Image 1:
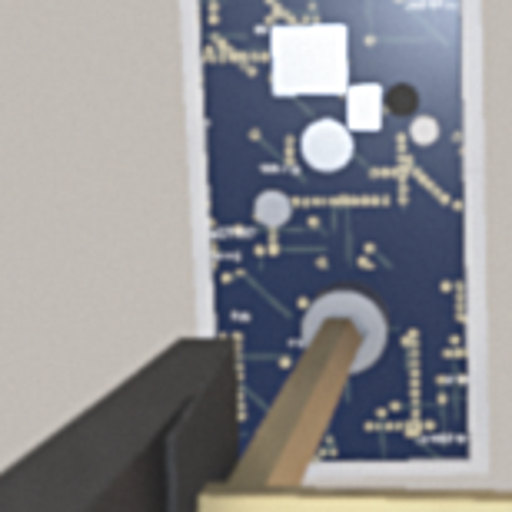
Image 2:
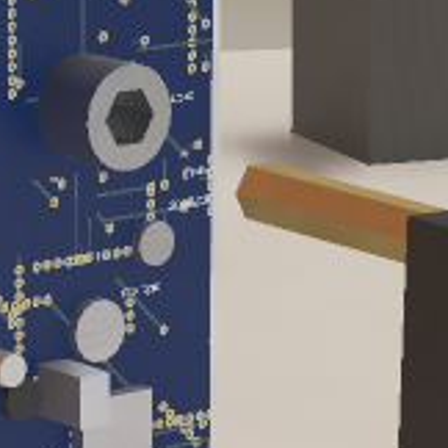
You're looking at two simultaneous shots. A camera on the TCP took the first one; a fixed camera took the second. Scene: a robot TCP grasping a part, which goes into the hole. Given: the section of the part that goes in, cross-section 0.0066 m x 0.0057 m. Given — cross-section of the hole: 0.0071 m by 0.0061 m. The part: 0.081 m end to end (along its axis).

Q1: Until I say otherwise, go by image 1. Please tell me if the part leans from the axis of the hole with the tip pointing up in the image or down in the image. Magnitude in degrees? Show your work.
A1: Tip at (338, 338)
50 mm back along its center line: (287, 438)
If it were straight, that would be at (300, 450)
The difference has a component of 12.2 px up in the image
At about 9.68 px/mm, that's 12.2 / 9.68 = 1.3 mm
Its tail end leans asin(1.3 / 50) = 1° that way, so its tip points down in the image
So: 1 degree down
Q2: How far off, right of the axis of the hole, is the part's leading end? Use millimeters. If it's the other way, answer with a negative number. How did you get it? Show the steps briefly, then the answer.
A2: Tip at (338, 338), hole at (343, 332)
Gap along the axis ≈ 22.3 mm
Pushed straight in, it lands at (349, 303)
Its miss has a component of 6.5 px right
Scale that way ≈ 7.0 px/mm
Offset = 6.5 / 7.0 = 0.9 mm
So: 0.9
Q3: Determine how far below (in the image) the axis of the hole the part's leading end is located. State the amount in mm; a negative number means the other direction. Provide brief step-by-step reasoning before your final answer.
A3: Tip at (338, 338), hole at (343, 332)
Gap along the axis ≈ 22.3 mm
Pushed straight in, it lands at (349, 303)
Its miss has a component of 29.4 px up in the image
Scale that way ≈ 6.81 px/mm
Offset = 29.4 / 6.81 = 4.3 mm
So: -4.3
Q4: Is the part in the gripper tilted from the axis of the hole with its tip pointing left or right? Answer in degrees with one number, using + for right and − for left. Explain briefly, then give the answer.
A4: Tip at (338, 338)
50 mm back along its center line: (287, 438)
If it were straight, that would be at (300, 450)
The difference has a component of 12.9 px left
At about 10.12 px/mm, that's 12.9 / 10.12 = 1.3 mm
Its tail end leans asin(1.3 / 50) = 1° that way, so its tip points right
So: 1
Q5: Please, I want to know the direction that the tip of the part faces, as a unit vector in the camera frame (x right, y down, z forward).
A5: [0.04, -0.17, 0.98]
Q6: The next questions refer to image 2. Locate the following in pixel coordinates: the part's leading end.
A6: (255, 189)
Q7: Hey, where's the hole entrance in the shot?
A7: (129, 117)
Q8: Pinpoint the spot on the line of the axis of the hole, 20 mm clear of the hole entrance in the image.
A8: (248, 145)
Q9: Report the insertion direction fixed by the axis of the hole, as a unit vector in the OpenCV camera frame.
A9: [-0.58, -0.11, 0.81]
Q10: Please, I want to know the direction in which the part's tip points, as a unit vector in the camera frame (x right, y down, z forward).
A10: [-0.60, -0.14, 0.79]
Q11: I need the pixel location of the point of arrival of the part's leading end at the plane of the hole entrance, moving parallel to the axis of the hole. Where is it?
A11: (122, 156)
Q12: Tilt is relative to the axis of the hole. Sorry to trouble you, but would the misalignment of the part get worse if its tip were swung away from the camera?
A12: No
